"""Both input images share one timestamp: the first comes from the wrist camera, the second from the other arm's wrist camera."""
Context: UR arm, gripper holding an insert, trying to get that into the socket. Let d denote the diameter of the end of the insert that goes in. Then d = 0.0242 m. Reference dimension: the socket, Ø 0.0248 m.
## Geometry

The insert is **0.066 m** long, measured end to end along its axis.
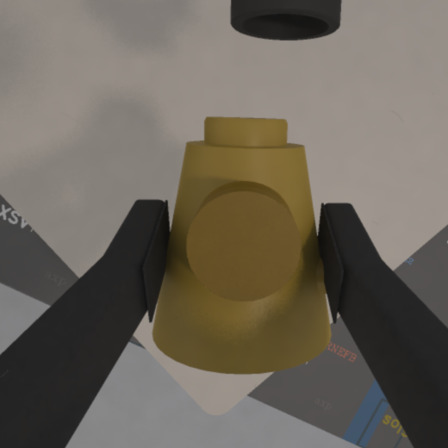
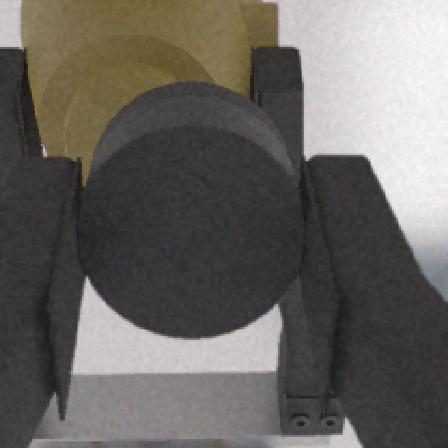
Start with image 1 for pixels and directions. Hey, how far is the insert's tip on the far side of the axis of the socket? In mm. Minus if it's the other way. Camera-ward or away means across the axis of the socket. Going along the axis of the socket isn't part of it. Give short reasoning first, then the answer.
Image 1: tip at (246, 118), socket at (285, 27)
Image 2: tip at (131, 141), socket at (191, 179)
Let g be the gap along the axis, d the offset away from image 1's camera, and s the offset to the right in image 1
s ≈ -10.5 mm
In image 1 it looks 23.9 mm out along the axis: 0.97 g + 0.25 d + 0.01 s = 23.9
In image 2 it looks 6.7 mm out along the axis: 0.33 g + 0.94 d - 0.04 s = 6.7
Solving: g = 25.3 mm, d = -2.2 mm
Final answer: -2.2
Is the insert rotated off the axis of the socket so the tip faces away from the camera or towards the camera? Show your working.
If it were straight, the insert would be seen about 85° from end-on
It's seen about 91° from end-on
Its back end leans 91 - 85 = 6° away from the camera, so its tip points towards the camera
Final answer: Towards
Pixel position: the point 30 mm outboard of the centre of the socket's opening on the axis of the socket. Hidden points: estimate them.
(281, 136)
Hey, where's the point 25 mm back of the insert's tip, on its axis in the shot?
(244, 203)
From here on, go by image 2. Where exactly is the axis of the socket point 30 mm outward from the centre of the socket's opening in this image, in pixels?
(190, 125)
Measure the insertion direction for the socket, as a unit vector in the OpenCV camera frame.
[0.03, 0.42, -0.91]
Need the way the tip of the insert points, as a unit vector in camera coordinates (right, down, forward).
[0.04, 0.50, -0.86]
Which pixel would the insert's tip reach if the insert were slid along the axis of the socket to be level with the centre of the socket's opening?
(123, 189)
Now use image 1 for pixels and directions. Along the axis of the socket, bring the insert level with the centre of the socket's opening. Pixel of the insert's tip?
(247, 24)
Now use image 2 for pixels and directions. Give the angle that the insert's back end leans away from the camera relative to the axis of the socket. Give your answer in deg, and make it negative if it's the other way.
-5
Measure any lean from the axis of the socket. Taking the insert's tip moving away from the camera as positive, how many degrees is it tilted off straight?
5°
